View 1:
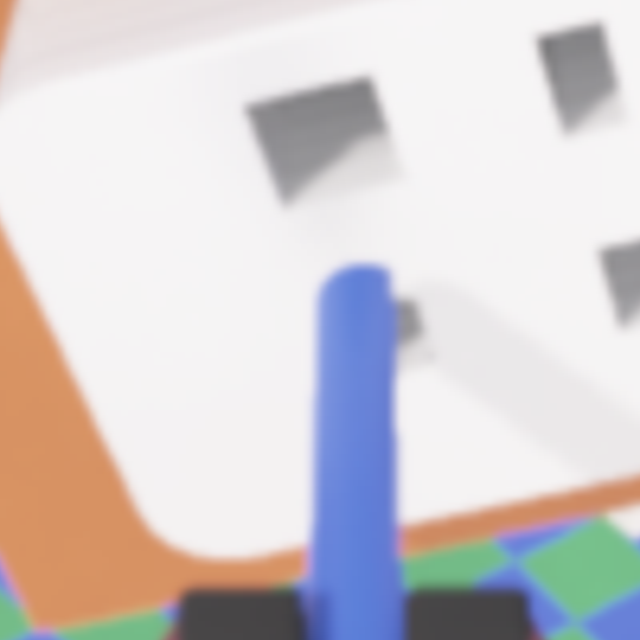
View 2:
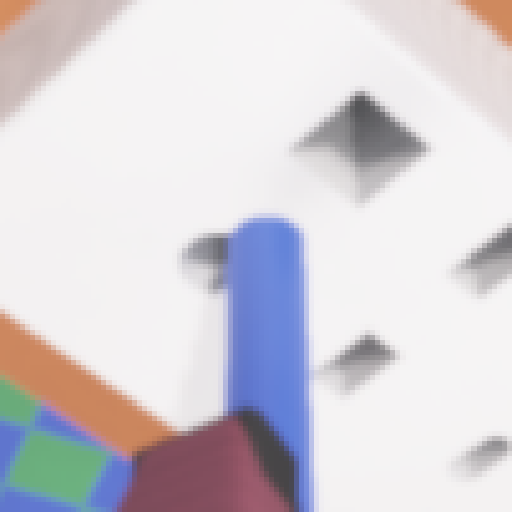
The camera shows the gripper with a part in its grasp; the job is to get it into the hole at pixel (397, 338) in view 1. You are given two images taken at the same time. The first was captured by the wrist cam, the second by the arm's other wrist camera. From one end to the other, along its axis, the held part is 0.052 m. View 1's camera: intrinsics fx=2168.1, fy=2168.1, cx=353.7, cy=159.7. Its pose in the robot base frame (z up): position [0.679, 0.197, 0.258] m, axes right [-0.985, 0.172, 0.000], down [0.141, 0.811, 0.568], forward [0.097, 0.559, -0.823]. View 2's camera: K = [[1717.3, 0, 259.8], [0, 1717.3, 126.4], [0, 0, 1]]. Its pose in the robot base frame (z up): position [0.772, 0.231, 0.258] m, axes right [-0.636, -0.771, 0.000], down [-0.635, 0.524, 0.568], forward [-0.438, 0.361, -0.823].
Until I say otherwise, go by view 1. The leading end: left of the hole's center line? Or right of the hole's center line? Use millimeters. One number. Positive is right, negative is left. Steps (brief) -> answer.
Leading end at (364,302), hole at (397,338)
Gap along the axis ≈ 4.0 mm
Pushed straight in, it lands at (364,268)
Its miss has a component of 31.2 px left
Scale that way ≈ 13.18 px/mm
Offset = 31.2 / 13.18 = 2.4 mm
=> -2.4
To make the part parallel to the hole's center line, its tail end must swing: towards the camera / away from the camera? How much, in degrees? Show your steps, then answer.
Leading end at (364,302)
30 mm back along its center line: (366,602)
If it were straight, that would be at (366,602)
The difference has a component of 0.0 px away from the camera
At about 11.39 px/mm, that's 0.0 / 11.39 = 0.0 mm
Its tail end leans asin(0.0 / 30) = 0° that way
=> 0°
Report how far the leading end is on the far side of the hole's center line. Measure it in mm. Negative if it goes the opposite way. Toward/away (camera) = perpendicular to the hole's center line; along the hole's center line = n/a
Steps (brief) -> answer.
View 1: leading end at (364,302), hole at (397,338)
View 2: leading end at (267,246), hole at (219,265)
Let g be the gap along the axis, d the offset away from view 1's camera, and s the offset to the right in view 1
s ≈ -2.4 mm
In view 1 it looks -2.7 mm out along the axis: 0.63 g + 0.77 d + 0.01 s = -2.7
In view 2 it looks 4.4 mm across the axis (right is positive): -0.84 d + 0.54 s = 4.4
Solving: g = 4.0 mm, d = -6.8 mm
=> -6.8
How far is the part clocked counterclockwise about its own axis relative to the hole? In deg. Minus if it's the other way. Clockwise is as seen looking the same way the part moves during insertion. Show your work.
Across its leading end, its midline runs from (325,302) to (404,302)
Matched to the hole, that would run from (326,310) to (403,293)
So it's rolled about 16° clockwise
=> -16
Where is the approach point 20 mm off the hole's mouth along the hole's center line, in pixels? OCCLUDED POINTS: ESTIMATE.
(401,522)
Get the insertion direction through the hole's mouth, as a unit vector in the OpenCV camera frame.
[0.00, -0.57, 0.82]
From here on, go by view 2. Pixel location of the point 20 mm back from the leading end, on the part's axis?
(268,396)
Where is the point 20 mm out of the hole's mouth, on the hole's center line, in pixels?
(214,410)
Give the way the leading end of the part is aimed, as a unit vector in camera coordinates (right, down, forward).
[0.00, -0.57, 0.82]
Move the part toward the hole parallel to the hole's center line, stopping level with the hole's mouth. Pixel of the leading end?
(267,220)
